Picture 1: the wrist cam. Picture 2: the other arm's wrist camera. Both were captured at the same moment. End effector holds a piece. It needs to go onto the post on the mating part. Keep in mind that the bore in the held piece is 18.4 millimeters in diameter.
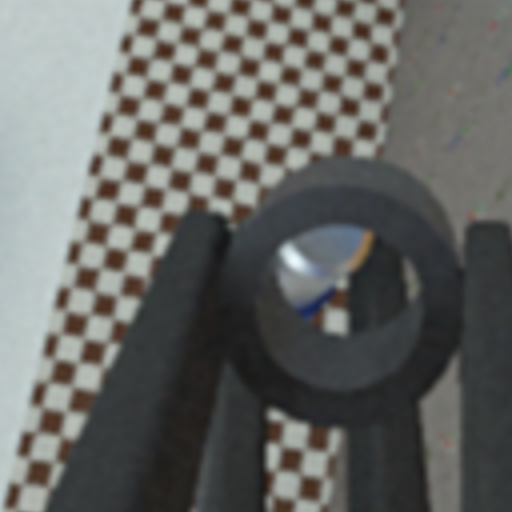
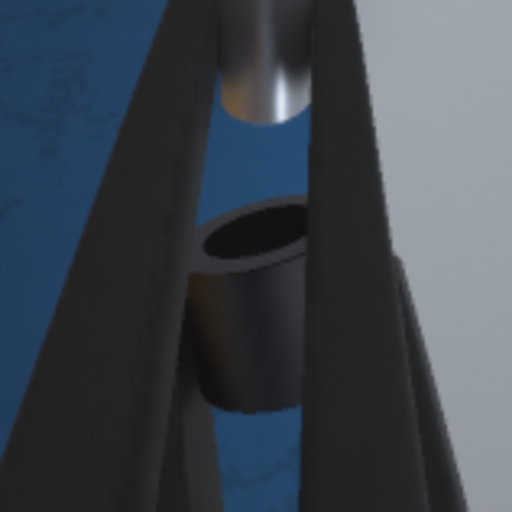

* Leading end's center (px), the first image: (350, 262)
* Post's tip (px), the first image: (325, 227)
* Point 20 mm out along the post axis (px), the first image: (352, 198)
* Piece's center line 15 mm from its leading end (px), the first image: (342, 296)
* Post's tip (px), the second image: (265, 100)
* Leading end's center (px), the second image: (262, 230)
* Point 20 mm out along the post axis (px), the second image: (266, 202)
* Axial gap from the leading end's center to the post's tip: 18.0 mm
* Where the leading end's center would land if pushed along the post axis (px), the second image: (261, 135)
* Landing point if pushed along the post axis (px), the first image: (325, 283)
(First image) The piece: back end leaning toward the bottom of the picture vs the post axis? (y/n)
Yes
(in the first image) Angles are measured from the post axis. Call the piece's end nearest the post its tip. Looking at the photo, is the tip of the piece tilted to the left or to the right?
To the right.
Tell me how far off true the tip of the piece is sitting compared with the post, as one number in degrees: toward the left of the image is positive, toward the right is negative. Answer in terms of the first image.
-13°
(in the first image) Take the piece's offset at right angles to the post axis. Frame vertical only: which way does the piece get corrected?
Toward the top
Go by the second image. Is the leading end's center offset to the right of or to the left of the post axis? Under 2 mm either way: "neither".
neither
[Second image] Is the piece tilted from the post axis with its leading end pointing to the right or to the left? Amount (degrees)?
Left, 12 degrees
